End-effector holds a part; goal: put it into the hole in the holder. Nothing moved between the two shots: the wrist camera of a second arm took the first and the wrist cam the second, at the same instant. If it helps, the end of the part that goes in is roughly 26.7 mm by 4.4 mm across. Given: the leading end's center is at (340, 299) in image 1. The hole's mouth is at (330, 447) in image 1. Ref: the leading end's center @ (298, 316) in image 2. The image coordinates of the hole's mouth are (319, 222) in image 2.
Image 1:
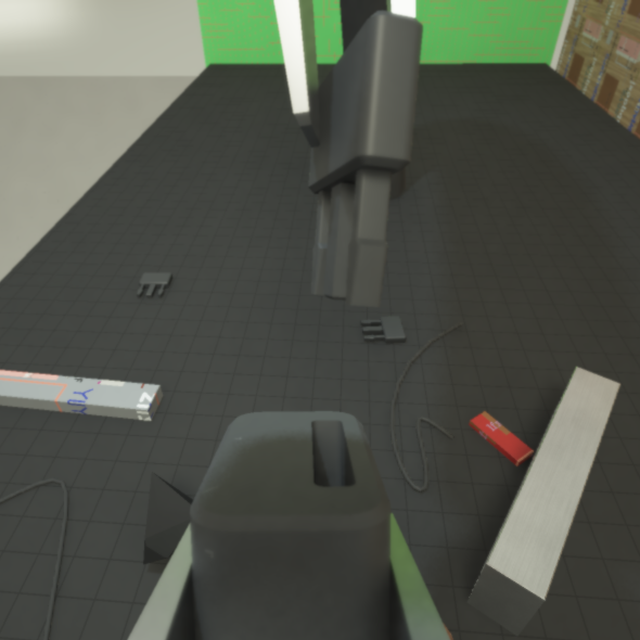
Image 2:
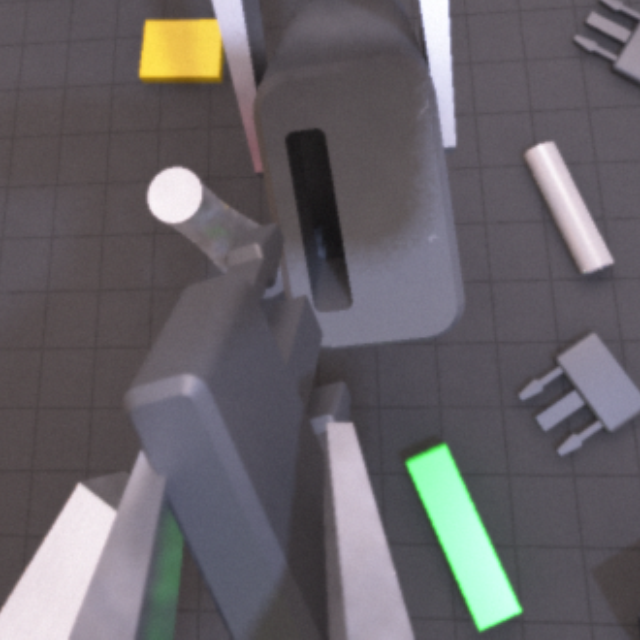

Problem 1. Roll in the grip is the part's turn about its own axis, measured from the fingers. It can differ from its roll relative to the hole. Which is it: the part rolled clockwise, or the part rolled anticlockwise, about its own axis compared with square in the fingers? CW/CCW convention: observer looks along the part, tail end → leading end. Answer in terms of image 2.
anticlockwise

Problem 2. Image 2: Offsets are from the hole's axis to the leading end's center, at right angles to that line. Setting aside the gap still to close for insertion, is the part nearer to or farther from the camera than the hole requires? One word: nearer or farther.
farther

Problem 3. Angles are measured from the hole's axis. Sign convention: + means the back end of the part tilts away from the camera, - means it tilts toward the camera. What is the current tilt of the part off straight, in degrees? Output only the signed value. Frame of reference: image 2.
+2

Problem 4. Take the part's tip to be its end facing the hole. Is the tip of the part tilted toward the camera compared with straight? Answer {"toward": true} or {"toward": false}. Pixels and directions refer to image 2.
{"toward": true}

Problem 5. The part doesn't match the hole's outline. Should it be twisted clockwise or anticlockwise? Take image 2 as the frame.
clockwise

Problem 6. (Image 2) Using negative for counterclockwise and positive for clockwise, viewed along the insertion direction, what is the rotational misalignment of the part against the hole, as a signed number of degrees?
-13°
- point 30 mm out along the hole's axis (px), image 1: (329, 264)
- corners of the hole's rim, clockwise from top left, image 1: (311, 420), (341, 420), (356, 486), (313, 486)
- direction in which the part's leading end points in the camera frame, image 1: [-0.07, 0.99, 0.12]
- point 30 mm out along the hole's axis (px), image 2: (309, 327)
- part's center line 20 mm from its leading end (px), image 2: (268, 423)
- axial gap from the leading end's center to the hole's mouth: 24.4 mm
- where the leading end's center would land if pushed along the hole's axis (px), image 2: (308, 233)
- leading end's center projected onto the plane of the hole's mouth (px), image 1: (340, 444)
